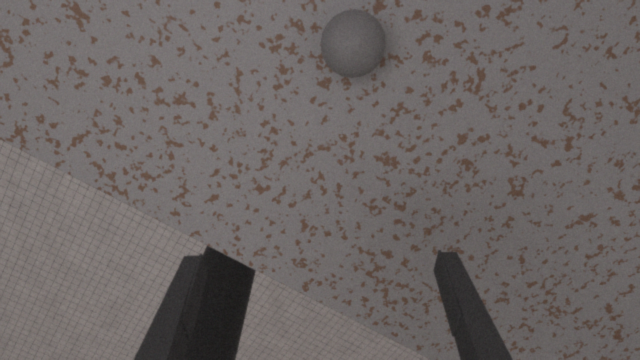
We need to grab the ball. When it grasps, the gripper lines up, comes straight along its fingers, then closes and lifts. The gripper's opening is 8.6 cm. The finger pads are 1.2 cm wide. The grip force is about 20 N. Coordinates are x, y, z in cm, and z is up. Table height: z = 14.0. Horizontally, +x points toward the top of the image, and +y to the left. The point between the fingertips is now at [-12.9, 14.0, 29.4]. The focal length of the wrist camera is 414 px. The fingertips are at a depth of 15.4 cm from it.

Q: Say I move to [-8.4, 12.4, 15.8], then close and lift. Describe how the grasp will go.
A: A finger catches its edge, and pushes it aside.
